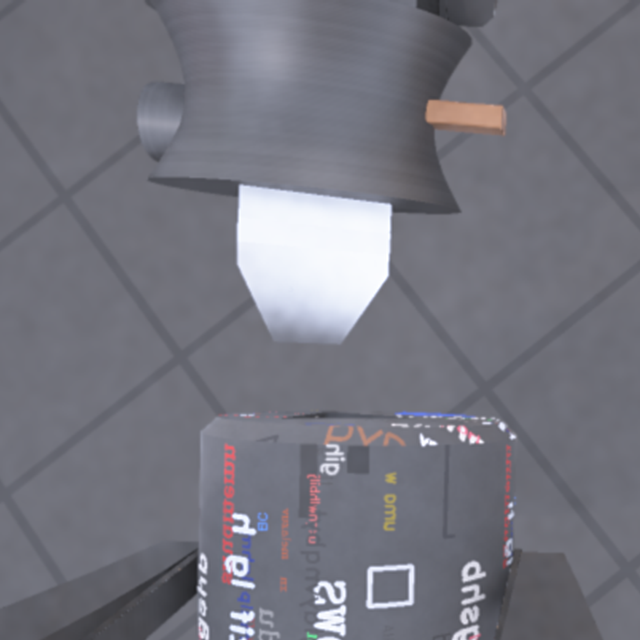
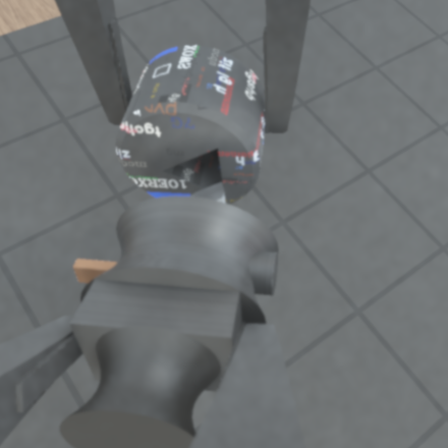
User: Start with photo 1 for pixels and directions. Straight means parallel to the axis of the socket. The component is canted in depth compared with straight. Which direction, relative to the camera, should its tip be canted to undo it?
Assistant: Toward the camera

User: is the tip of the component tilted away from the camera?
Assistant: yes

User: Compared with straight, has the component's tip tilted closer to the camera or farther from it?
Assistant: Farther from the camera.

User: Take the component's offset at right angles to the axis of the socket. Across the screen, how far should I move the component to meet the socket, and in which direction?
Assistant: 6.8 mm to the right

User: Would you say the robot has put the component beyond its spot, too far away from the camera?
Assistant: No

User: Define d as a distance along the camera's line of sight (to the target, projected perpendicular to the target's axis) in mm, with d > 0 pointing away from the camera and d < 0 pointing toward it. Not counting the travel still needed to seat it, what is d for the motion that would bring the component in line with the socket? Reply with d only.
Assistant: 0.8
